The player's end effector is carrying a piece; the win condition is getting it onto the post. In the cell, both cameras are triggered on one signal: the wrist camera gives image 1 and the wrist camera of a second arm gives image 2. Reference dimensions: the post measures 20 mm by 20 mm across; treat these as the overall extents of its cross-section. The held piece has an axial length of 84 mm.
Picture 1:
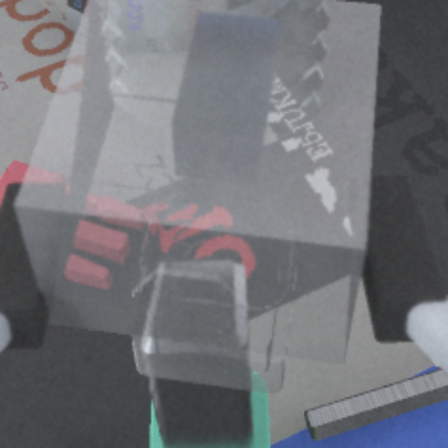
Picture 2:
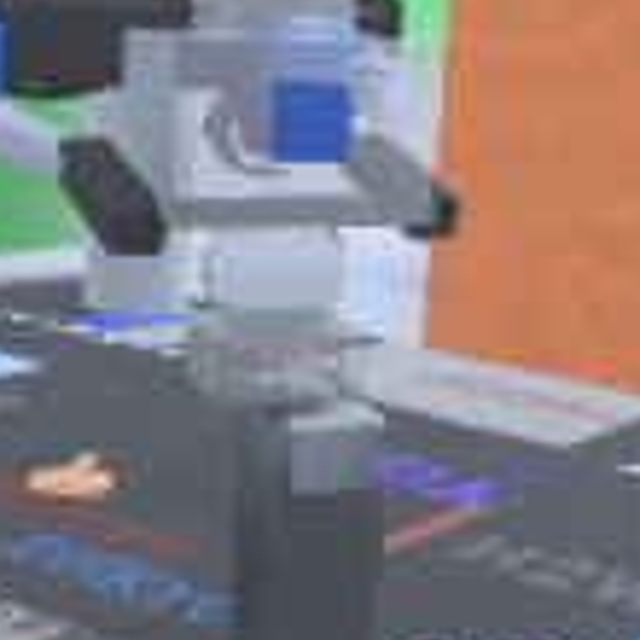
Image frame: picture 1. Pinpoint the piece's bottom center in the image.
[219, 318]
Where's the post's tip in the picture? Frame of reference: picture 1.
[192, 298]
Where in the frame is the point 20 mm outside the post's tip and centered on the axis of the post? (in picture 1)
[183, 236]
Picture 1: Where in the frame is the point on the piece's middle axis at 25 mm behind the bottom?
[217, 242]
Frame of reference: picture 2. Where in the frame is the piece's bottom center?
[273, 384]
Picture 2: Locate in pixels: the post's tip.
[312, 401]
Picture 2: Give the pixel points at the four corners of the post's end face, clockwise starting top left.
[251, 393], [332, 388], [374, 410], [291, 416]
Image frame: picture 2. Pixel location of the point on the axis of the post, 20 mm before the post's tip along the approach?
[319, 290]
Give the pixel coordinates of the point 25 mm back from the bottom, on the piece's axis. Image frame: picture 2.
[274, 244]
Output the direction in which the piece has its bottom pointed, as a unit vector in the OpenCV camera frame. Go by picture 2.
[-0.04, 0.98, 0.21]
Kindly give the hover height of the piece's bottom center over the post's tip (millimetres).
2.0
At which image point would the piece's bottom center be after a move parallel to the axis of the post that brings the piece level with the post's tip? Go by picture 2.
[272, 395]
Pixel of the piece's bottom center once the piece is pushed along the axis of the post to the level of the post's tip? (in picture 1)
[219, 324]
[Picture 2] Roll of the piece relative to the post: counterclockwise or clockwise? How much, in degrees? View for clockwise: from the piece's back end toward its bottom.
10 degrees clockwise
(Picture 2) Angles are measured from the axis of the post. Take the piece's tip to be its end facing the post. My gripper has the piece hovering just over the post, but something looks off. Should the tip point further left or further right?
Further left.
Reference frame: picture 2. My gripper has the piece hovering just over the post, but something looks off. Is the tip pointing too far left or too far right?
Too far right.
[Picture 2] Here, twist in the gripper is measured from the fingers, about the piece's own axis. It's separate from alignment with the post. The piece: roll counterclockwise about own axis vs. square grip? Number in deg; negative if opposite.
-10
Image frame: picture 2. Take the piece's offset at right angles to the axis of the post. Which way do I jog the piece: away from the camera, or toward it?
toward
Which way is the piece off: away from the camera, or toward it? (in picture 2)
away
